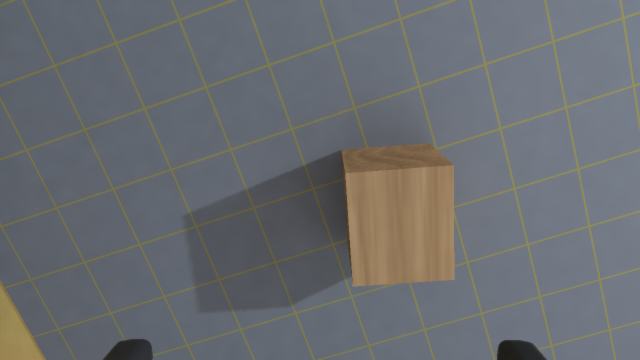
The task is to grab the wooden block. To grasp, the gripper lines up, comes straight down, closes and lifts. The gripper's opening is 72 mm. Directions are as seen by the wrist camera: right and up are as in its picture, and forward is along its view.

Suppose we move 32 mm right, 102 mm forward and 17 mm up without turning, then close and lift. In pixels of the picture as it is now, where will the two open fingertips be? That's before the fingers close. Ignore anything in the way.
(312, 223) and (481, 223)

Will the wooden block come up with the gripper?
Yes.
